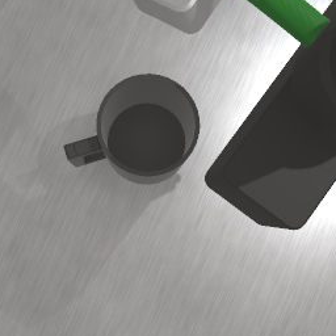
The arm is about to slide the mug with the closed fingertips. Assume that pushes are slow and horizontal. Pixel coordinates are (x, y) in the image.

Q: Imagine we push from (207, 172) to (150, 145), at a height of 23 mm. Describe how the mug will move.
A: It slides along with almost no turn.
